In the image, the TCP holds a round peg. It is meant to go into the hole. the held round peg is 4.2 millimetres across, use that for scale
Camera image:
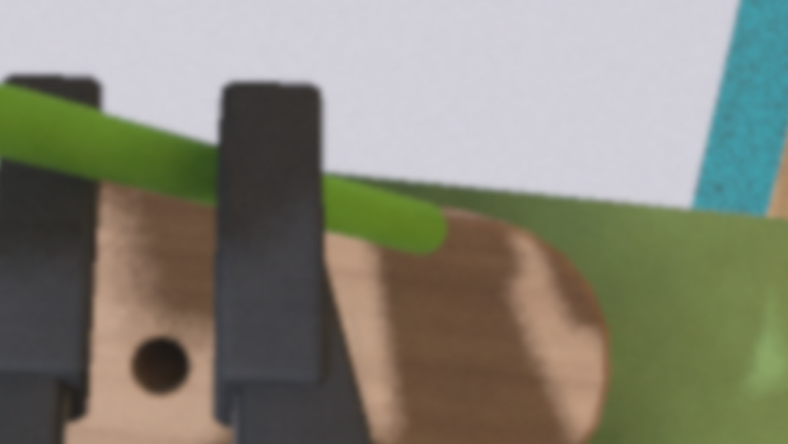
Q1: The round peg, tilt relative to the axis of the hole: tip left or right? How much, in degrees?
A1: Right, 29 deg
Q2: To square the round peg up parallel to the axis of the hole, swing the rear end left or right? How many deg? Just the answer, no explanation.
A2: Right, 29 deg
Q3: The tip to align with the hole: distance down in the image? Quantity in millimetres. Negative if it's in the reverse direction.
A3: 12.0
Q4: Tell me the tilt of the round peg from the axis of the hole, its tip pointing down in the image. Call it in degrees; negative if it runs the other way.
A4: 8
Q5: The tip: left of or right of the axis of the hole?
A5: Right
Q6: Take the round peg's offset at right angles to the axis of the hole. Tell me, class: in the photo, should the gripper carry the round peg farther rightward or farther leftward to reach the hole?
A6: It should carry it farther leftward.
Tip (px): (422, 228)
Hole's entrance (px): (161, 366)
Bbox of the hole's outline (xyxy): [131, 336, 191, 395]
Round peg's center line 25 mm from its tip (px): (266, 188)
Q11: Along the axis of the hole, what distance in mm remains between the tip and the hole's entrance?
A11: Can't tell exactly when looking along the axis: roughly 0 to 18 mm. A side view would help.
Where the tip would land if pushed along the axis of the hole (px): (419, 226)
